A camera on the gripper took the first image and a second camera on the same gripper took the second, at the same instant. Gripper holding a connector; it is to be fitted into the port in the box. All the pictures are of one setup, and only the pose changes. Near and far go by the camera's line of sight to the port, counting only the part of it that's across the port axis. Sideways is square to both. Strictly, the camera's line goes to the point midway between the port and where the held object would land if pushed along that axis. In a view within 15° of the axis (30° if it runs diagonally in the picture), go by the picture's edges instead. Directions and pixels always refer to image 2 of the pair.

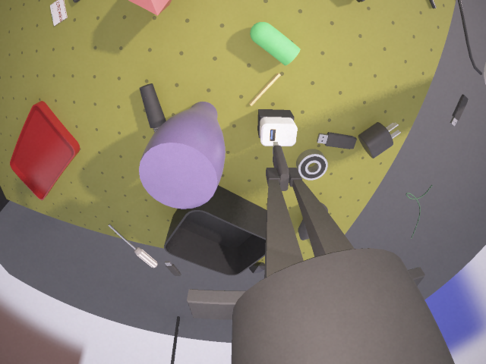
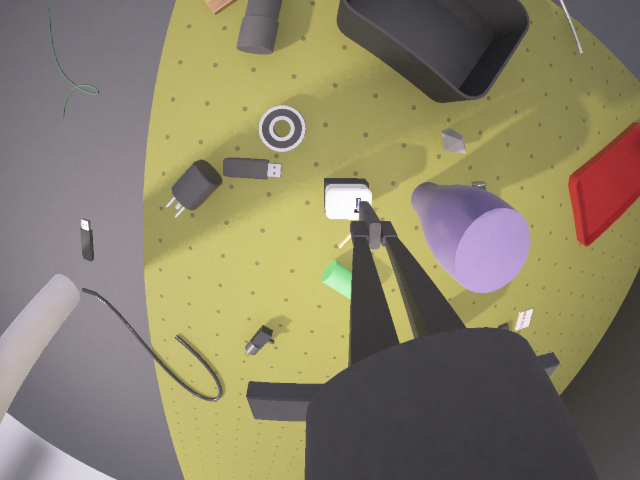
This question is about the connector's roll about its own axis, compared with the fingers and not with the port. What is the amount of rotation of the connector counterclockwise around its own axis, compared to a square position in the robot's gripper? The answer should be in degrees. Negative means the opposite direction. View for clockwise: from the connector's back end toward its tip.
2

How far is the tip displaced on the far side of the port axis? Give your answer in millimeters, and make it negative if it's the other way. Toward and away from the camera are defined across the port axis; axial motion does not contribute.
-2.8

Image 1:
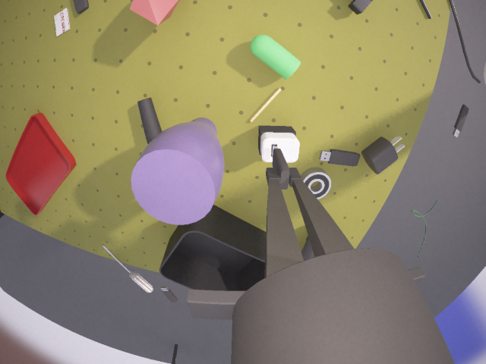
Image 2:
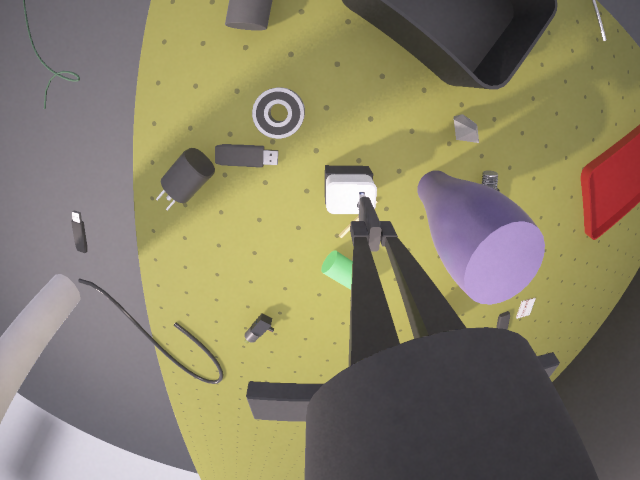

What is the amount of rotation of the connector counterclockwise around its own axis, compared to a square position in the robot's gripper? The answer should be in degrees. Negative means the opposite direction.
0

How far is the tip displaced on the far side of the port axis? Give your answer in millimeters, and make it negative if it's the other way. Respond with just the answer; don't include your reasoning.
0.0

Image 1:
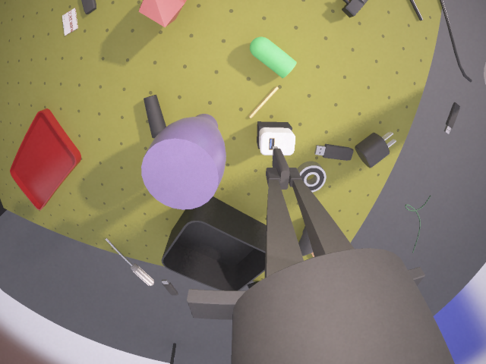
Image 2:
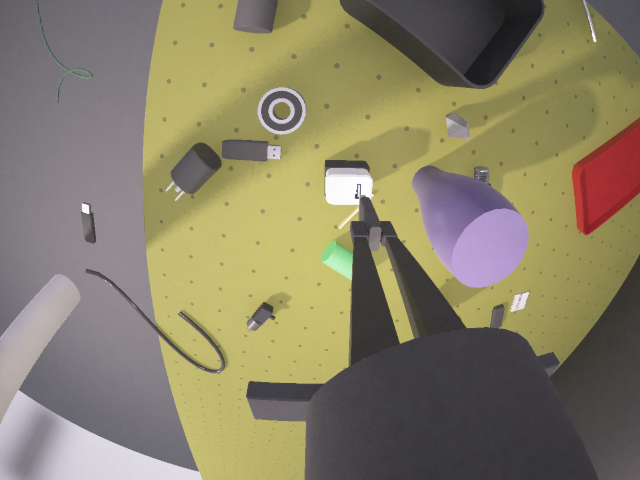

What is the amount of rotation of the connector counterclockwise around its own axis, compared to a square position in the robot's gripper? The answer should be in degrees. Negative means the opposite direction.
0

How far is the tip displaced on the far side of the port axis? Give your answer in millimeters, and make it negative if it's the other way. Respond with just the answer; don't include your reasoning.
0.0

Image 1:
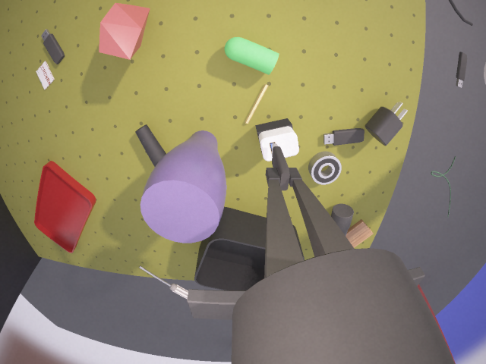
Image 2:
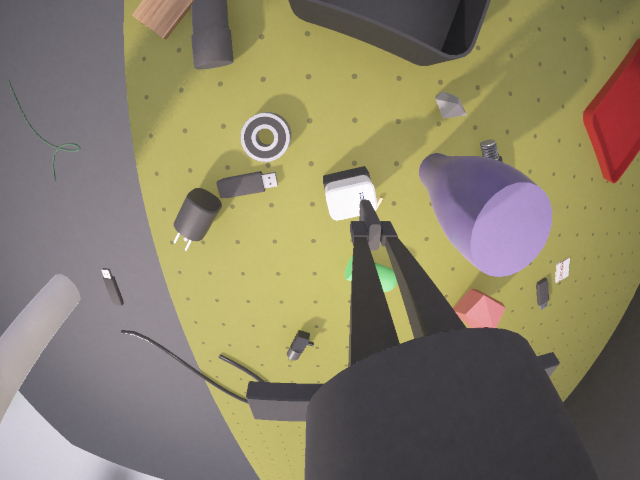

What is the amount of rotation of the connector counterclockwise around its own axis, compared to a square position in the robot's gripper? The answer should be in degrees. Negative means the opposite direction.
0

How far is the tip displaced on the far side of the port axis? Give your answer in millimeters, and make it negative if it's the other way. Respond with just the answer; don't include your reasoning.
2.0

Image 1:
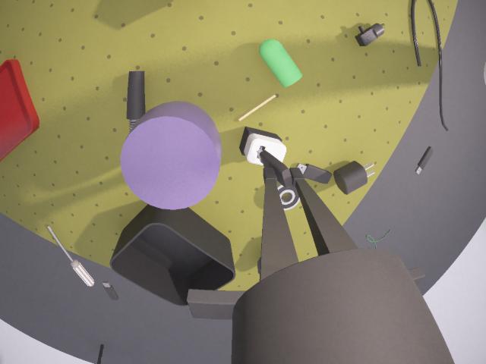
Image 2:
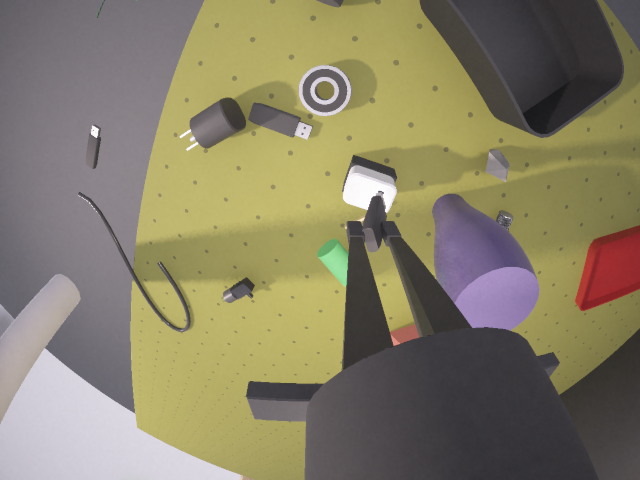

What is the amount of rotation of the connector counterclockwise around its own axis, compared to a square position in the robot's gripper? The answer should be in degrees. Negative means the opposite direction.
21

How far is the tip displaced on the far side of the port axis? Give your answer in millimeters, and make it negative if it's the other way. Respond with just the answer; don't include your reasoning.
-0.7
